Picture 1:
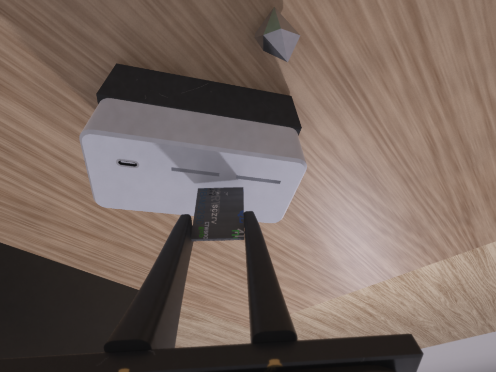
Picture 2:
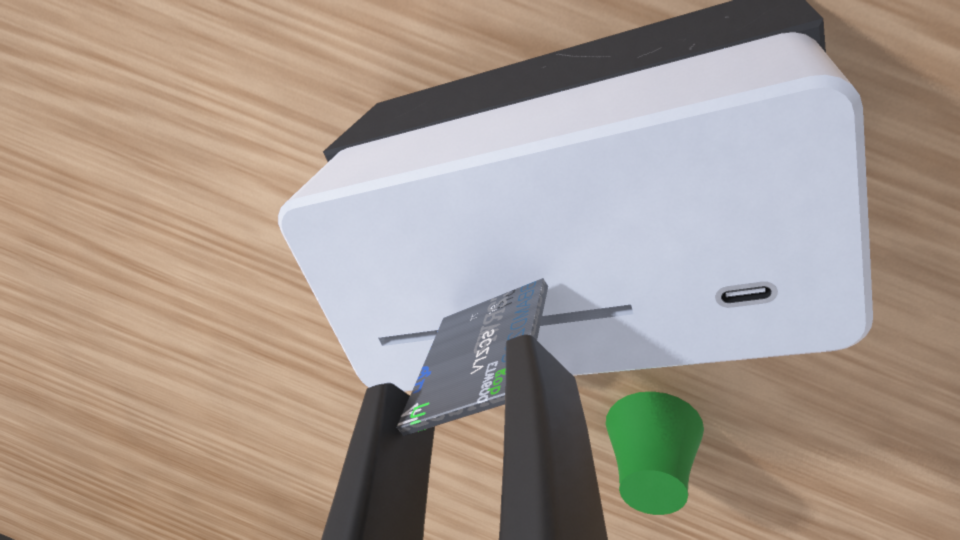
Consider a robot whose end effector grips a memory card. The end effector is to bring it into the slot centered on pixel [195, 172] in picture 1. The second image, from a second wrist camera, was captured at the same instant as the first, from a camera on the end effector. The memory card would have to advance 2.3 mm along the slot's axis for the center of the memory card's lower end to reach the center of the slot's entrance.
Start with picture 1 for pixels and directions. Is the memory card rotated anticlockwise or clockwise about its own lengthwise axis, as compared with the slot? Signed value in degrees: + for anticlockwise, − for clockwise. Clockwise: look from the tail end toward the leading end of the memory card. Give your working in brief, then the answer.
Across its leading end, its midline runs from x=198, y=189 to x=243, y=188
Matched to the slot, that would run from x=198, y=185 to x=243, y=191
So it's rolled about 13° anticlockwise
=> +13
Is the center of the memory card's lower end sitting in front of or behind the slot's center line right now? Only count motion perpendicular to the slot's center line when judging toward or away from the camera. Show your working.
Picture 1: leading end at x=220, y=188, slot at x=195, y=172
Picture 2: leading end at x=493, y=302, slot at x=571, y=317
Let g be the gap along the axis, d the offset away from picture 1's camera, and s the offset to the right in picture 1
s ≈ 13.3 mm
In picture 1 it looks 7.3 mm out along the axis: 0.68 g + 0.73 d - 0.05 s = 7.3
In picture 2 it looks 0.0 mm out along the axis: 0.6 g - 0.71 d + 0.36 s = 0.0
Solving: g = 2.3 mm, d = 8.7 mm
=> Behind
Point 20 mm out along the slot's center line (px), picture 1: x=192, y=201
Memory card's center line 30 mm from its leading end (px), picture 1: x=217, y=236
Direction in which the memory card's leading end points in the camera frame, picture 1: [-0.02, -0.71, 0.70]
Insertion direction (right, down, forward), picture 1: [-0.05, -0.71, 0.70]
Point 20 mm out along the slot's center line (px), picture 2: x=559, y=384
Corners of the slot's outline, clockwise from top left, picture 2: x=513, y=319, x=631, y=304, x=633, y=314, x=516, y=329
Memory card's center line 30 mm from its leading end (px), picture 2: x=460, y=405
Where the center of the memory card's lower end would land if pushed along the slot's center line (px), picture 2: x=496, y=295
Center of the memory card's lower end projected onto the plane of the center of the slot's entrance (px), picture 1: x=220, y=185
